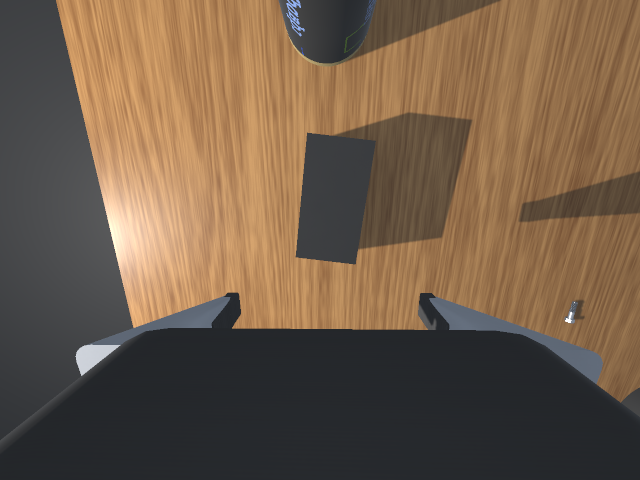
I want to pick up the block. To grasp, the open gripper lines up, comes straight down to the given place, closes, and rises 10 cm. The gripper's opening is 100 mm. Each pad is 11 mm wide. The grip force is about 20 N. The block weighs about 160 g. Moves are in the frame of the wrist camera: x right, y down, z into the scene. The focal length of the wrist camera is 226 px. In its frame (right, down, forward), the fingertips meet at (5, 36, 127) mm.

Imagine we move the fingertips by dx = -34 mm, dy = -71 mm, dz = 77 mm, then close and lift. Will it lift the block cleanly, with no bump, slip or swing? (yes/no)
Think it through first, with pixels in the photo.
Open fingertips: (232, 201) and (342, 200)
Their height above the table: 7 mm
Way in: a finger hits the block at (353, 194).
Answer: no

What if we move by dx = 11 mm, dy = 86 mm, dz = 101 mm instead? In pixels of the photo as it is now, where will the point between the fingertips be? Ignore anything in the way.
(335, 360)

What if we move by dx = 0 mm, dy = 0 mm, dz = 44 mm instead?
(326, 287)

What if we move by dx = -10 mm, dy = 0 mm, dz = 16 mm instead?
(311, 296)

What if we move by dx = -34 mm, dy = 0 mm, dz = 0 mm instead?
(267, 303)

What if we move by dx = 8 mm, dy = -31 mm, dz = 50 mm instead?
(336, 246)

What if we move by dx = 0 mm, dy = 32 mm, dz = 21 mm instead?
(327, 343)

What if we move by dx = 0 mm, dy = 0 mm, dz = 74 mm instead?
(325, 280)

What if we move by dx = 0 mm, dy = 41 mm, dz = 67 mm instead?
(325, 329)
